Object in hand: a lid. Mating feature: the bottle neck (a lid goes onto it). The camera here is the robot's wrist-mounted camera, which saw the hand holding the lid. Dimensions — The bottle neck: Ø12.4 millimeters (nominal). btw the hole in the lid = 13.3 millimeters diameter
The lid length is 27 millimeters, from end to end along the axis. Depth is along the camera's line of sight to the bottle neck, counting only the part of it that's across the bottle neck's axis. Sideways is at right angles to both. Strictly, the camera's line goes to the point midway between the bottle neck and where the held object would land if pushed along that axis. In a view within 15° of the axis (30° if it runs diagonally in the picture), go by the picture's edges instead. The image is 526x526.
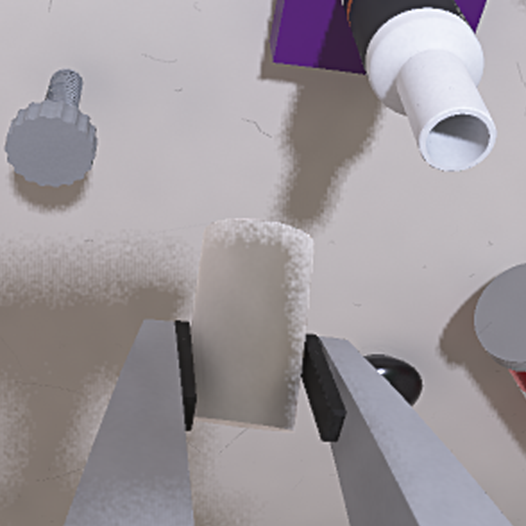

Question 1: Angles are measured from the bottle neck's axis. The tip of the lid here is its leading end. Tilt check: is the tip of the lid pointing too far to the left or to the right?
right
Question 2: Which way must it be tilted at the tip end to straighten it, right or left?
left
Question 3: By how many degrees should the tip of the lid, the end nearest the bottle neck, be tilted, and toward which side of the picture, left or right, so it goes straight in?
16° to the left
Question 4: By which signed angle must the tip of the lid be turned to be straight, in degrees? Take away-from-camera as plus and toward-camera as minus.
+25°
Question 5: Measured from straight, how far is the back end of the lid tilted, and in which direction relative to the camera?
25°, away from the camera
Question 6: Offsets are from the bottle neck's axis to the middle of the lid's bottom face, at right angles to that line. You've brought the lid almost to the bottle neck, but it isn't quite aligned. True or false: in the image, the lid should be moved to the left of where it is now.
False
